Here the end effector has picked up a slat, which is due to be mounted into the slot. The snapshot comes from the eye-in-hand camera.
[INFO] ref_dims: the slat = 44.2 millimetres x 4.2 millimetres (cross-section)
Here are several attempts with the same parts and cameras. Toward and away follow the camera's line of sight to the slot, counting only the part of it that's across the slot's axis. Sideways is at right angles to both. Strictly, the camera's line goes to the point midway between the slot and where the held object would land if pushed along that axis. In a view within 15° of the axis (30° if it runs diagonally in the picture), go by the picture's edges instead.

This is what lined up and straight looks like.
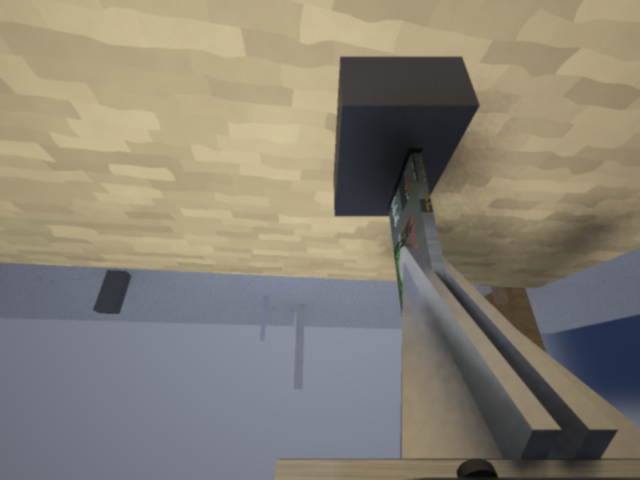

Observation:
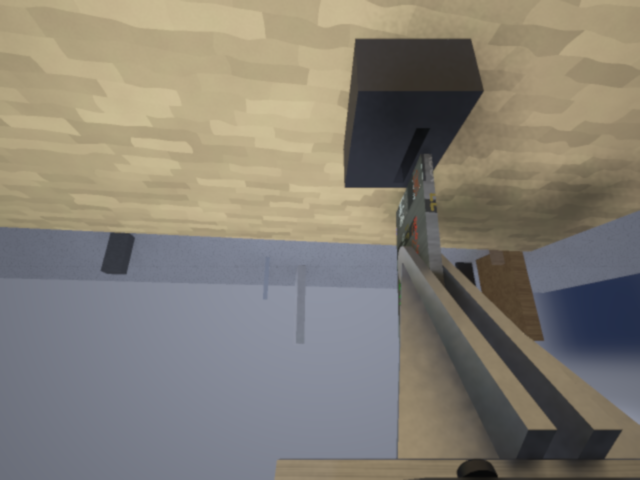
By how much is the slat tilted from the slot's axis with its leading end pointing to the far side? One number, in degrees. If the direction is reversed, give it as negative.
9
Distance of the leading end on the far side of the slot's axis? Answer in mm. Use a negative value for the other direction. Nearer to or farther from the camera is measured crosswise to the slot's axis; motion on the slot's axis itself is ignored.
-6.6
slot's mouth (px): (408, 159)

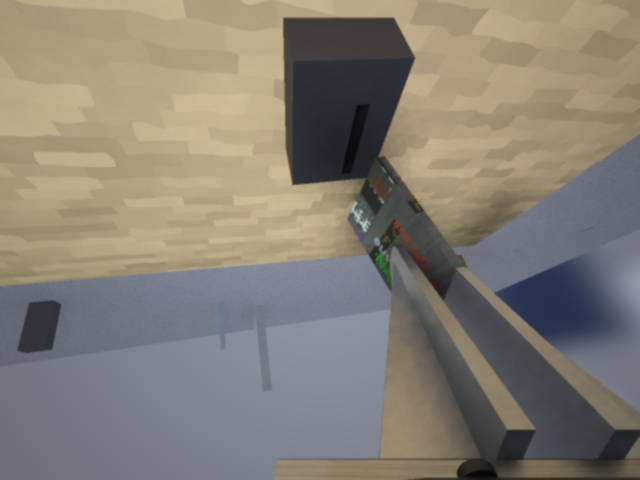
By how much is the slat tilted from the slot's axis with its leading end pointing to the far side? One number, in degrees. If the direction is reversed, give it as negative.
-6
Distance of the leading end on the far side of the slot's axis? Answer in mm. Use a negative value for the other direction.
-1.1
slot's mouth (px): (353, 143)

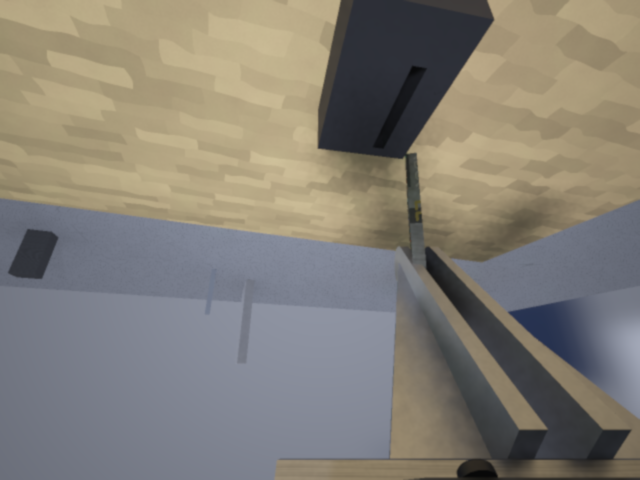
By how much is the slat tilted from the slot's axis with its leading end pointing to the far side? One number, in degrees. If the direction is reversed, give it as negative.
-7
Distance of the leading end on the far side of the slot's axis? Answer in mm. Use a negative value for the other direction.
12.4
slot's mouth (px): (395, 113)

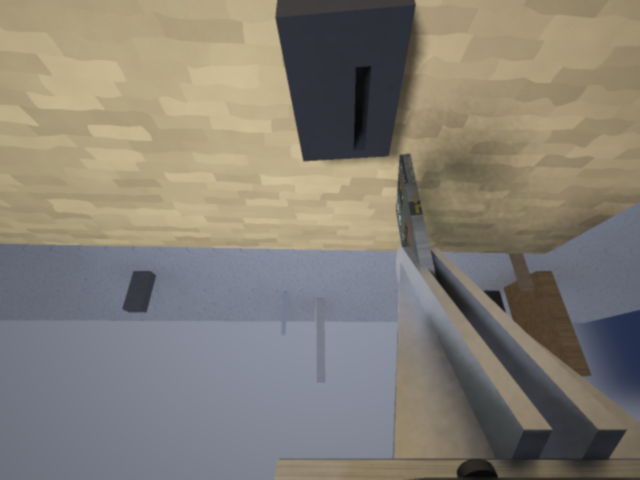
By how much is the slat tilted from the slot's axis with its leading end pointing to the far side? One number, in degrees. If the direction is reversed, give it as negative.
-2
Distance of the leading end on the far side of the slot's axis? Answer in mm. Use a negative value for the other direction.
19.6
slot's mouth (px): (361, 114)

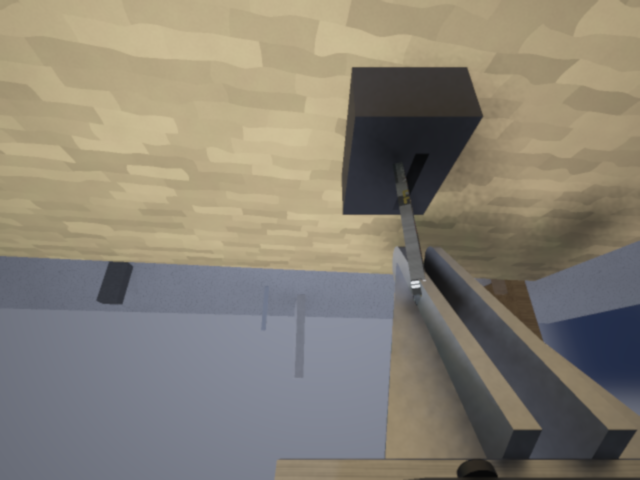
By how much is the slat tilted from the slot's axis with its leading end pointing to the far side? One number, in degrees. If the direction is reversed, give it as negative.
17
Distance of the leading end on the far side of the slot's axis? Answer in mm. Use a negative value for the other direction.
0.9
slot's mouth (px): (408, 185)

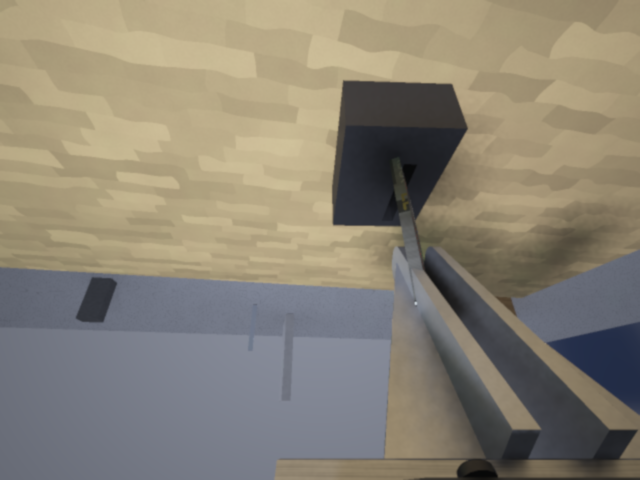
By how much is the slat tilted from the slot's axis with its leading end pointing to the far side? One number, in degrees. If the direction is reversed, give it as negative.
3
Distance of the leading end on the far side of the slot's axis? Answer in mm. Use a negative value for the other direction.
-8.3
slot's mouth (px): (397, 196)

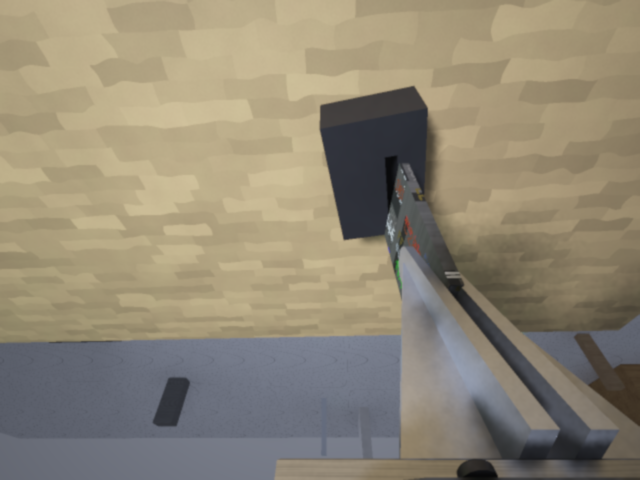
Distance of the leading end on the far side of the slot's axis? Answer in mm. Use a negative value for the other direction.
-3.4
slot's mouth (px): (392, 194)
